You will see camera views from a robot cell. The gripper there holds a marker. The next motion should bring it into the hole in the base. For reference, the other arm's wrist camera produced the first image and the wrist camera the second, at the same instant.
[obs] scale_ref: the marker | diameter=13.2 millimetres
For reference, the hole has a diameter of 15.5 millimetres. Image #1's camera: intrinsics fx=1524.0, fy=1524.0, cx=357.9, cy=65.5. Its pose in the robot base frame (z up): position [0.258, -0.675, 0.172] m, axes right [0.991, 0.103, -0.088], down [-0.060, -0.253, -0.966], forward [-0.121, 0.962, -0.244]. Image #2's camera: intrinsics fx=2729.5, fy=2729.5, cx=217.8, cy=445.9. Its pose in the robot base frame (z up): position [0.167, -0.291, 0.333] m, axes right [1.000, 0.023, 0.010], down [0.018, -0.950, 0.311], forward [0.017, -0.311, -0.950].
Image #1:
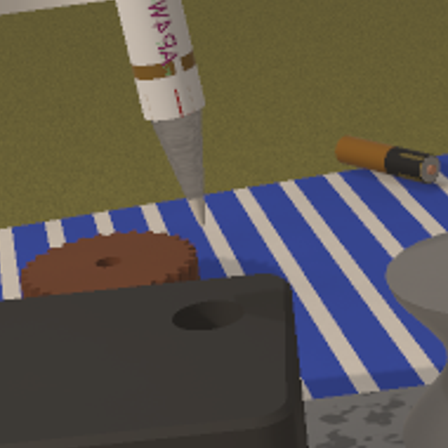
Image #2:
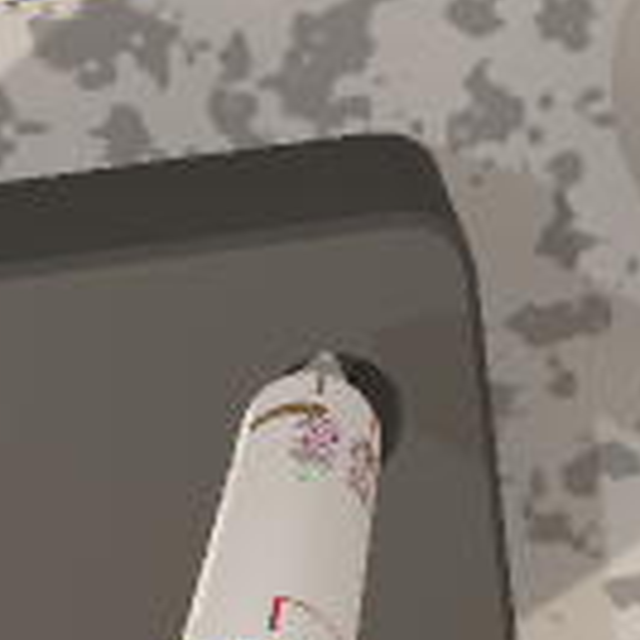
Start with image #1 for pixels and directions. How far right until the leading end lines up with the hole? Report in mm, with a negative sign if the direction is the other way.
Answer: -1.0
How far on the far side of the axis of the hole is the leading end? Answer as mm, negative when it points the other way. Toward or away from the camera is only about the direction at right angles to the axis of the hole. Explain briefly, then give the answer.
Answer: Image #1: leading end at (202, 224), hole at (208, 315)
Image #2: leading end at (326, 357), hole at (333, 420)
Let g be the gap along the axis, d the offset away from image #1's camera, and s the offset to the right in image #1
s ≈ 1.0 mm
In image #1 it looks 19.4 mm out along the axis: 0.92 g + 0.39 d = 19.4
In image #2 it looks -6.6 mm out along the axis: 0.31 g - 0.95 d - 0.05 s = -6.6
Solving: g = 16.0 mm, d = 12.1 mm
=> 12.1
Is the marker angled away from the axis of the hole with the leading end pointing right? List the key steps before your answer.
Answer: Leading end at (202, 224)
30 mm back along its center line: (170, 93)
If it were straight, that would be at (186, 91)
The difference has a component of 15.3 px left
At about 4.75 px/mm, that's 15.3 / 4.75 = 3.2 mm
Its rear end leans asin(3.2 / 30) = 6° that way, so its leading end points right
=> Yes
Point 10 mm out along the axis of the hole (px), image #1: (203, 271)
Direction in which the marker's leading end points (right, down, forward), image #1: [0.19, 0.95, 0.25]
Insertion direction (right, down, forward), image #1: [0.09, 0.97, 0.24]
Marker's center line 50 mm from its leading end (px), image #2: (293, 527)
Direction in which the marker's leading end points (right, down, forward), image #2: [0.10, -0.33, 0.94]
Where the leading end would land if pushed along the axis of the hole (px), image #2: (319, 316)
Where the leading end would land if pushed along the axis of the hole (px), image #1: (210, 293)
